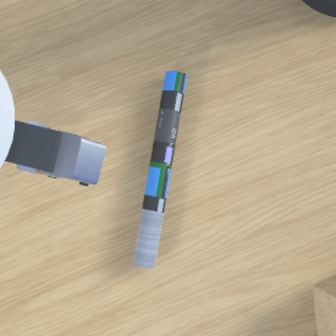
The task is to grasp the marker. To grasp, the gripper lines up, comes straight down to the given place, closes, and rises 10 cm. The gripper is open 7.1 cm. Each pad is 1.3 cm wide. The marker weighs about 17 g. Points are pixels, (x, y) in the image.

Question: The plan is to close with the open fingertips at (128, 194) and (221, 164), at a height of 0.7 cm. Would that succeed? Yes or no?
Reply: Yes
